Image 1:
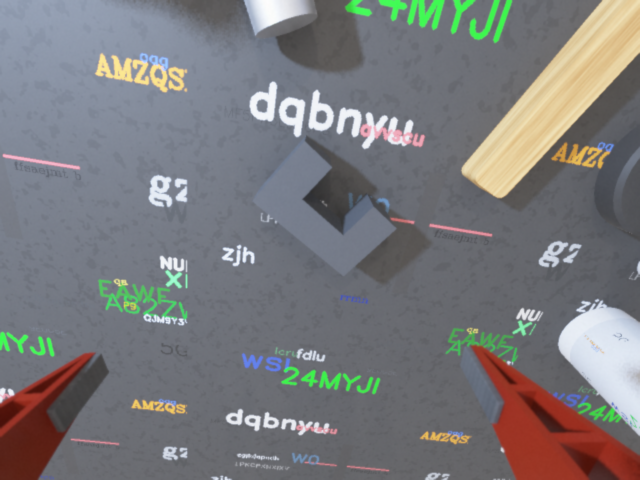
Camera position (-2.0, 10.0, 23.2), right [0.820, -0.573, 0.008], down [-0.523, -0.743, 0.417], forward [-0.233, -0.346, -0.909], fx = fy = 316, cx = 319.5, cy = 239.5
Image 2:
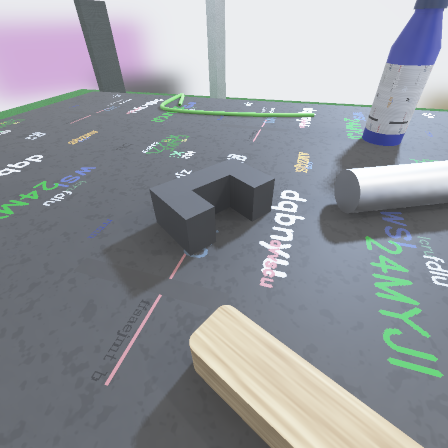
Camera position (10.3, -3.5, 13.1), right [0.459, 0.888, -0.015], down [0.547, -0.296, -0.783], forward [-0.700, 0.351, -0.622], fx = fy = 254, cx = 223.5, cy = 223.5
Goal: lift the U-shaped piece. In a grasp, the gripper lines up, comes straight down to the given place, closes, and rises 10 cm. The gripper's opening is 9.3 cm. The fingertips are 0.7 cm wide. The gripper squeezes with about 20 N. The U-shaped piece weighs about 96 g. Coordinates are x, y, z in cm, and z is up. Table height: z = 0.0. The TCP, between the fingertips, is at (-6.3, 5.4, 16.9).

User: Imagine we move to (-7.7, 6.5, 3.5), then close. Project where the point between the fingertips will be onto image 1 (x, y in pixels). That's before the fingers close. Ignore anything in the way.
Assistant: (276, 198)

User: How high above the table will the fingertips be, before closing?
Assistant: 3.5 cm

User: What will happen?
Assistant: The fingers miss it, and close on air.

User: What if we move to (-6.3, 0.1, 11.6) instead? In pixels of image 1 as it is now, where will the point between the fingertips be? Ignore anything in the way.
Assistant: (362, 340)

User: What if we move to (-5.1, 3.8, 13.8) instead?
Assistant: (344, 305)

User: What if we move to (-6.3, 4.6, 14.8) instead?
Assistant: (304, 325)

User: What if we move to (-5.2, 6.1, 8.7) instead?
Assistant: (308, 209)

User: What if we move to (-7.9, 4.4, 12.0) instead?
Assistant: (279, 300)

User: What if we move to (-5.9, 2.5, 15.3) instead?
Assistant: (350, 368)

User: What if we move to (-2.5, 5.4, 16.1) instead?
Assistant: (403, 270)

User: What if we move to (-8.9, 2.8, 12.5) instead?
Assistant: (283, 344)
